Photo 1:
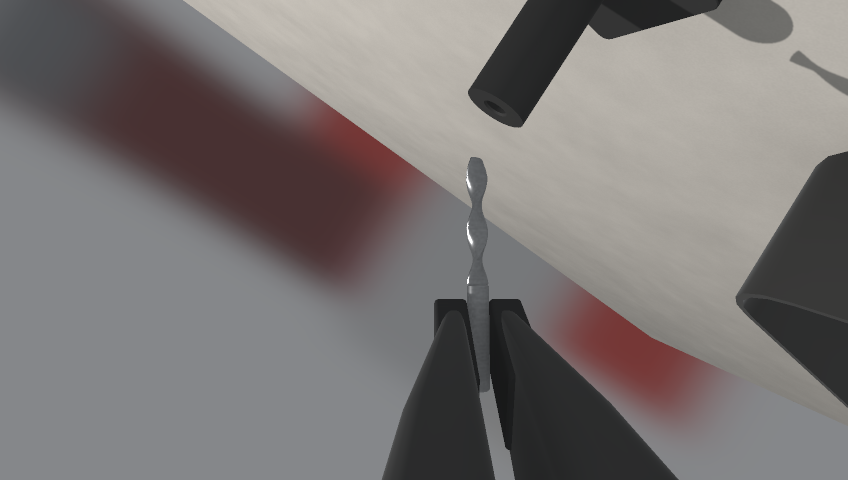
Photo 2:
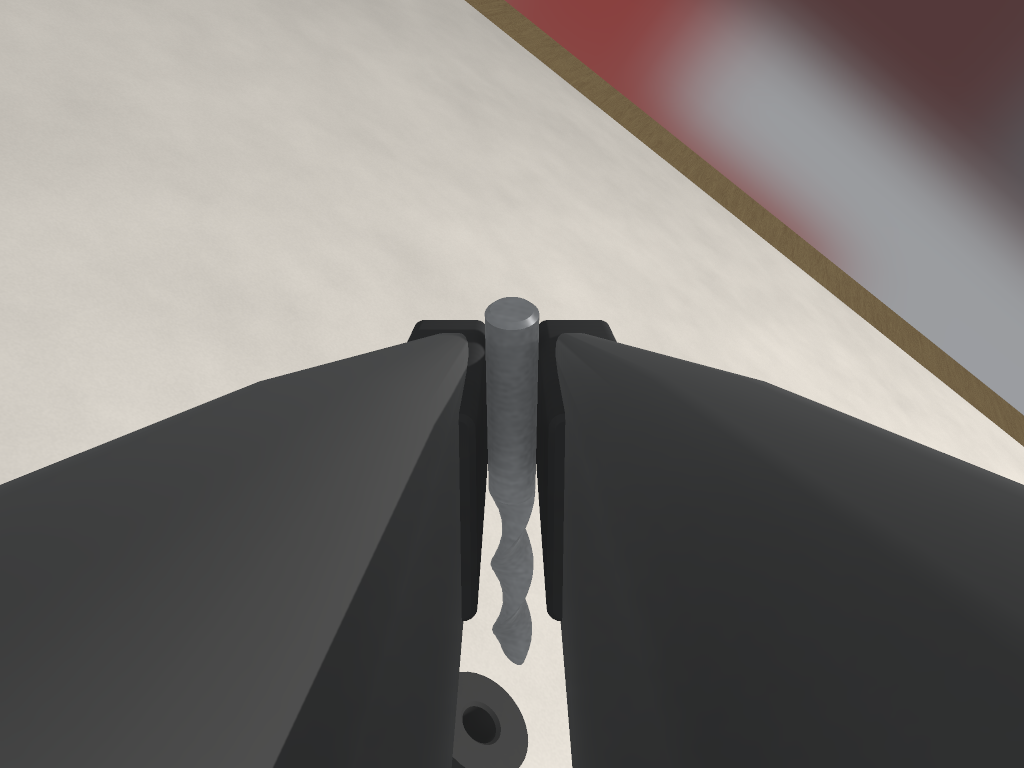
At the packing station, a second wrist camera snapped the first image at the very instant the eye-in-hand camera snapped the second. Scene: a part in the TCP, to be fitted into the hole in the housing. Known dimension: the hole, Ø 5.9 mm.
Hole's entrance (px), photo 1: (495,108)
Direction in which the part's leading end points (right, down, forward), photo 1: [0.00, -0.99, 0.11]
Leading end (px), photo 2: (511,649)
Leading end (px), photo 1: (476,159)
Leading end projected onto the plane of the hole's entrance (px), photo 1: (503,118)
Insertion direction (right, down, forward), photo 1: [0.54, -0.84, 0.04]
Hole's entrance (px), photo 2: (481,722)

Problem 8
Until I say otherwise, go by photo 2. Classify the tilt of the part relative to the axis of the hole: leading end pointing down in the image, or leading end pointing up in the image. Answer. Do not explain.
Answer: Down

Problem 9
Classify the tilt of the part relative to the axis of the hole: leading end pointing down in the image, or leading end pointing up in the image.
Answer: Down
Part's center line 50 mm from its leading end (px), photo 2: (511,385)

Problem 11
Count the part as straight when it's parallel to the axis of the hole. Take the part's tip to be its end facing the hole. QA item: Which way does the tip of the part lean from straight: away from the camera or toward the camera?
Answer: The tip leans 24° away from the camera.
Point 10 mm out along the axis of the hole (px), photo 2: (517,688)
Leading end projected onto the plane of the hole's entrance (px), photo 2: (464,696)
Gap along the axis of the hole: 13 mm
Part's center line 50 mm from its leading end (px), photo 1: (478,349)

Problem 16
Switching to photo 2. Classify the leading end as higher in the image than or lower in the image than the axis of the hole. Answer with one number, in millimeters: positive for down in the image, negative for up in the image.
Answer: -5

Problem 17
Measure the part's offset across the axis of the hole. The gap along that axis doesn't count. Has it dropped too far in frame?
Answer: No
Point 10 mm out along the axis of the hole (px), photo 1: (474,140)

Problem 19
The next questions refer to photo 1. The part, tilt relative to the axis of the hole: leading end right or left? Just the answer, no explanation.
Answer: Left

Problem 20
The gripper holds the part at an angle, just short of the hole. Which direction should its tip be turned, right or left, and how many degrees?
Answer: Right, 33 degrees

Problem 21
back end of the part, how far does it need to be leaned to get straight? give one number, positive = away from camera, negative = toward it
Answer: +5°
